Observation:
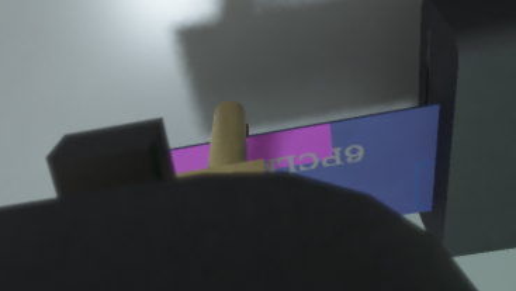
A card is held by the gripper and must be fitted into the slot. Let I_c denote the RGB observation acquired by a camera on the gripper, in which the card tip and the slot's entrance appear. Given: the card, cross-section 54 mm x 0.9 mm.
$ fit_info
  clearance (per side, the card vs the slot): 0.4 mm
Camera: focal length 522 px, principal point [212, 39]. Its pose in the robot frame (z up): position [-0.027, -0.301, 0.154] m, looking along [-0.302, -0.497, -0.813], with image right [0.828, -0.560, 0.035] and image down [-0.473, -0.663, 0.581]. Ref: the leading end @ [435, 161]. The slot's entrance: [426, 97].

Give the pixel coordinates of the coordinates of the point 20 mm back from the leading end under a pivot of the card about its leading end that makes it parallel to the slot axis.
[374, 171]

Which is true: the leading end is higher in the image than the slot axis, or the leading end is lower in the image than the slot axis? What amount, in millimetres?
20.4 mm lower

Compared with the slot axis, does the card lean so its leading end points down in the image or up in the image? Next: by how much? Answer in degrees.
0 deg

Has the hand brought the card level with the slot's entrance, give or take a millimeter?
yes

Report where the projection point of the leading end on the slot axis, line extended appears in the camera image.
[426, 97]

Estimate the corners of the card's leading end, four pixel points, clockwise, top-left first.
[438, 105], [439, 107], [432, 208], [431, 206]

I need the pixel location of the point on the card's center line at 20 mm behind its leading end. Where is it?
[374, 171]

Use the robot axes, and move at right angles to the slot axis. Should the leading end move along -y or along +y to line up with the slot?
+y

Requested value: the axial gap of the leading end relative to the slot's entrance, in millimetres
0.1

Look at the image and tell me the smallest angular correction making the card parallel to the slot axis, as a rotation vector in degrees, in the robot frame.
[0, 0, 0]

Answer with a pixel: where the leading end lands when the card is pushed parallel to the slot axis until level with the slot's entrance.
[435, 161]

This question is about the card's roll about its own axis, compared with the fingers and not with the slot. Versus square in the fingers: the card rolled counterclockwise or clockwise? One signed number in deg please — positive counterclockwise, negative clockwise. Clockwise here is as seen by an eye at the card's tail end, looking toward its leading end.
-25

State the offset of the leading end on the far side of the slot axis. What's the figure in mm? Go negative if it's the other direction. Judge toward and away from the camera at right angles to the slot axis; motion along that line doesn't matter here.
8.8

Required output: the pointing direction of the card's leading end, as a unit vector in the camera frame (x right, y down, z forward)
[0.98, -0.19, -0.09]

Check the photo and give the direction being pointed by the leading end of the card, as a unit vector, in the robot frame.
[0.93, -0.38, 0.00]
